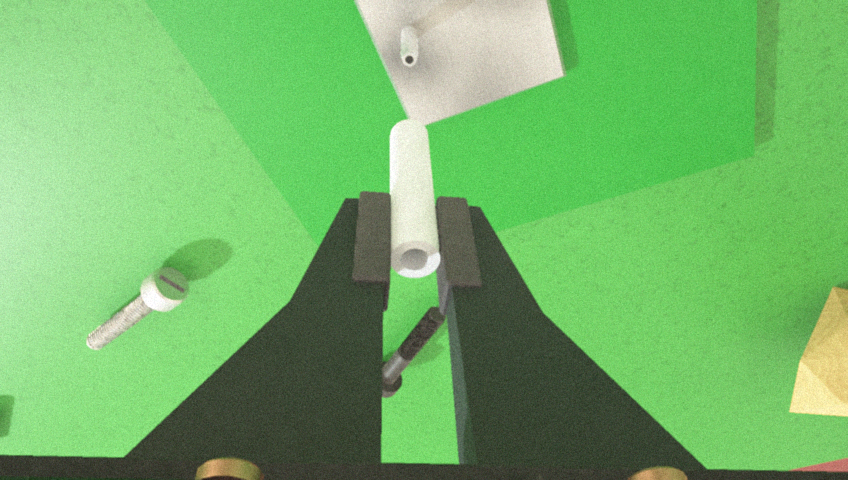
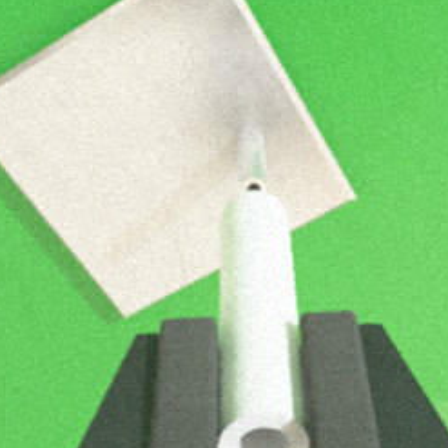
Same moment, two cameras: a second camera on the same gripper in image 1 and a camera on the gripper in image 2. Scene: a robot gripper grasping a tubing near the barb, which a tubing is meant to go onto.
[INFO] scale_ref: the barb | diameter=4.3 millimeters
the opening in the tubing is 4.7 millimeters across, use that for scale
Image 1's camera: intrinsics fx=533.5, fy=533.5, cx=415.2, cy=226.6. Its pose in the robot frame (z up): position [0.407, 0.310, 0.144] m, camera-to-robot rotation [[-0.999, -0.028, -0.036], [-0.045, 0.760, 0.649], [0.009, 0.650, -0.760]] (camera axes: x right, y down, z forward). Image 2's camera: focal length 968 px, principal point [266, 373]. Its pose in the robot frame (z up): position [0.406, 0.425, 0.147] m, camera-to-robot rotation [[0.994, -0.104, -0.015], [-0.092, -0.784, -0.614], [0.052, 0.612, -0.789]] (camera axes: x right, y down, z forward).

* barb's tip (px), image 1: [409, 59]
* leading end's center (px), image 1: [409, 135]
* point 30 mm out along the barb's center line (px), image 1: [409, 123]
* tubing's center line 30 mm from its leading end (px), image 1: [413, 223]
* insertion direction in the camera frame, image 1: [-0.01, -0.65, 0.76]
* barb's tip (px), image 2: [254, 189]
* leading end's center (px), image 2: [253, 220]
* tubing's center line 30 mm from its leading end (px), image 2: [261, 381]
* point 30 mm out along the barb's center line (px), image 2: [264, 307]
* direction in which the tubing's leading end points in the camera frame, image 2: [-0.03, -0.63, 0.77]
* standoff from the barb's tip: 22.2 mm
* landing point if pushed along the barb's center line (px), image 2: [247, 141]
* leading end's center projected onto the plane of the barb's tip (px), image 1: [409, 88]

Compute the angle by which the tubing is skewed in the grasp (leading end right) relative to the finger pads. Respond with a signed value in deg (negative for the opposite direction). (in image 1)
0

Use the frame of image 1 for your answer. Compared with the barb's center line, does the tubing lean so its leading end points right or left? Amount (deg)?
left, 1°

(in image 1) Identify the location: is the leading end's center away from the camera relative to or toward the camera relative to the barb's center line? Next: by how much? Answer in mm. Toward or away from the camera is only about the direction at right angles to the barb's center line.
away, 7.4 mm

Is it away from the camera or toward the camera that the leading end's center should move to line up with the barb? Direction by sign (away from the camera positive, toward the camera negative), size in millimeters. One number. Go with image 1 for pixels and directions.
-7.4

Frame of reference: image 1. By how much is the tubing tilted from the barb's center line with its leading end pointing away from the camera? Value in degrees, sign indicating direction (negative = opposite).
1

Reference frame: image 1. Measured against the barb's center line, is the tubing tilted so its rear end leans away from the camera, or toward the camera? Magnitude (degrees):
toward, 1°

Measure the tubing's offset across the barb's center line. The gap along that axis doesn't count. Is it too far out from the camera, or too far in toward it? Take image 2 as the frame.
Too far in toward the camera, 7.3 mm.

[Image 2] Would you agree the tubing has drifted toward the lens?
Yes

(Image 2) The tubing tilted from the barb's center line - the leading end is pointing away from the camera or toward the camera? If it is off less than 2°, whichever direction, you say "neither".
neither
